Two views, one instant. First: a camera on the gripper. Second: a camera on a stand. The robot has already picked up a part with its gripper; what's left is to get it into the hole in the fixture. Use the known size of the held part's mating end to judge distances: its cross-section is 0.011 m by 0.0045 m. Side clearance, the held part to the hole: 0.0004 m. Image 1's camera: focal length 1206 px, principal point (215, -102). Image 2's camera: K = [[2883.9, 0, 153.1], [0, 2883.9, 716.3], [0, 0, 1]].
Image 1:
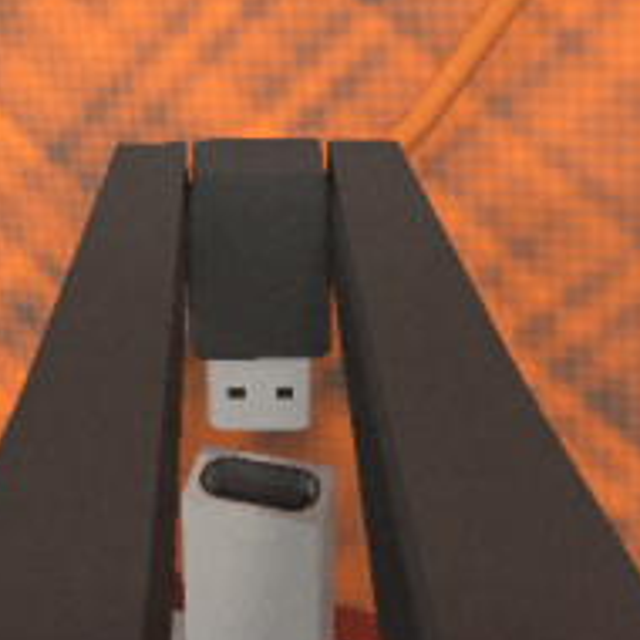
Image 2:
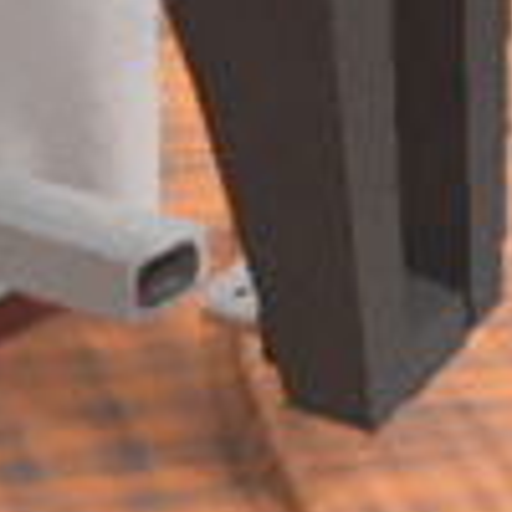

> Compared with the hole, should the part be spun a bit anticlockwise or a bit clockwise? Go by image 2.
clockwise
